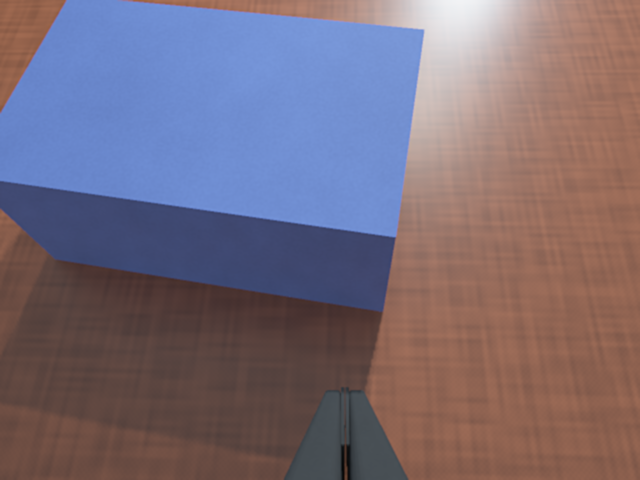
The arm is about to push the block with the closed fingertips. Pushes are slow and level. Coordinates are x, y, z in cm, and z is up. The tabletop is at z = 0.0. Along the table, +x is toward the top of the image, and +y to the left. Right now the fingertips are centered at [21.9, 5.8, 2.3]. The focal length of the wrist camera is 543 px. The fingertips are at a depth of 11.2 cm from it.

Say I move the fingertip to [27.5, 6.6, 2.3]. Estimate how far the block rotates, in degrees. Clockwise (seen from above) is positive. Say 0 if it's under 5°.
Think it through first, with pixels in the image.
The push goes from [345, 416] to [308, 190].
In the image, it goes mostly up.
The center of mass is at [225, 153]. Projected to the push's height, it's at [224, 148].
The push's line passes right of the center of mass.
Pushing up, right of the center of mass, turns it counterclockwise.
Answer: -19
